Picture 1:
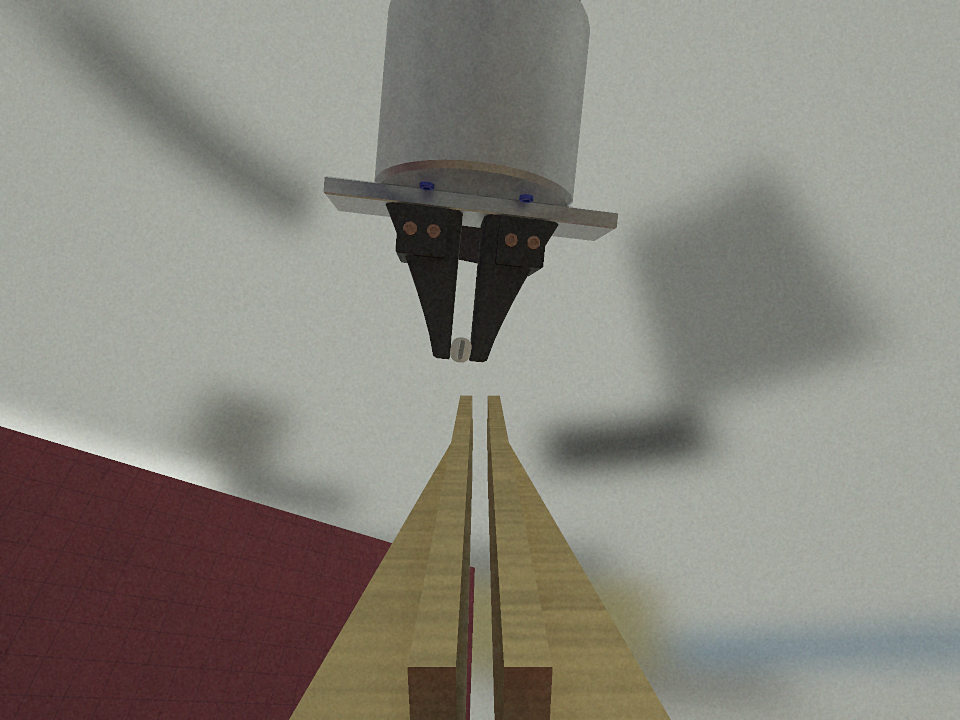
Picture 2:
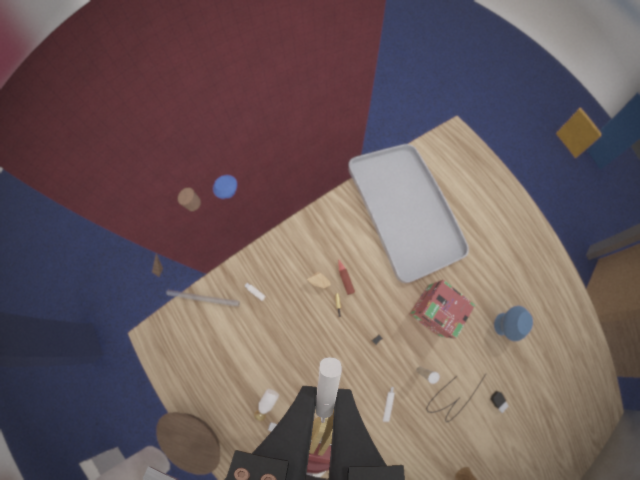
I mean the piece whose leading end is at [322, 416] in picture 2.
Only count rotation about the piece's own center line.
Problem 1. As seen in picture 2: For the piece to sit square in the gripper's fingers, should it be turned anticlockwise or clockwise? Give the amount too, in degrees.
clockwise, 5 degrees
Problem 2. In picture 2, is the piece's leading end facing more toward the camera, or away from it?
away
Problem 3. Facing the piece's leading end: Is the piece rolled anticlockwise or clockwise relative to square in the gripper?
clockwise
